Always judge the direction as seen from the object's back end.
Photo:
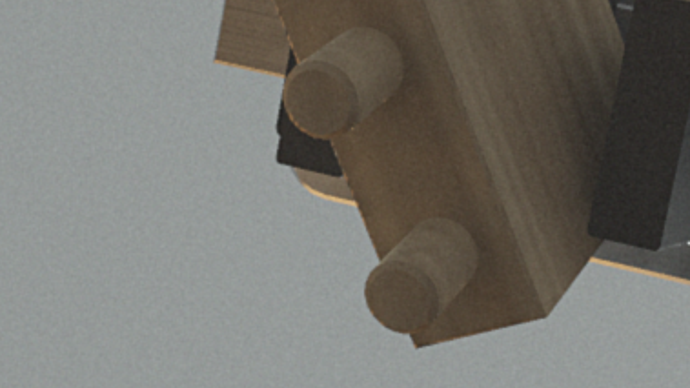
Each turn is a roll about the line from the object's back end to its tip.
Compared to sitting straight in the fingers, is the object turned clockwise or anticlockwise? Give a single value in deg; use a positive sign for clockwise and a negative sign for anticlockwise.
28.0
